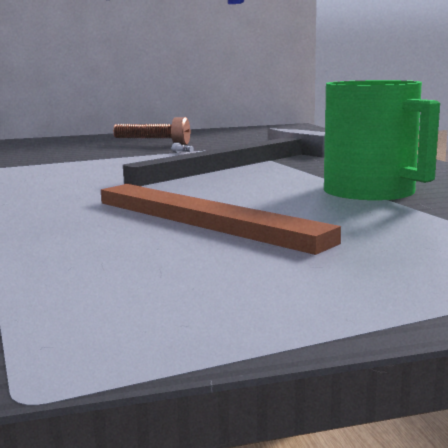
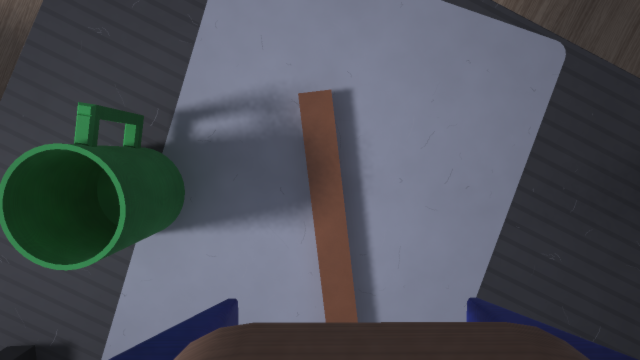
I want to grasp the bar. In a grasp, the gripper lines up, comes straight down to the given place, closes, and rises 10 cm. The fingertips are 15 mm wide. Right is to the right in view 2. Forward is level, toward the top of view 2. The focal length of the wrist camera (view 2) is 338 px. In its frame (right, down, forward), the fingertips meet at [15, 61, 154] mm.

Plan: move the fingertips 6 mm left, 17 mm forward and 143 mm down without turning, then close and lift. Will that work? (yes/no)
no
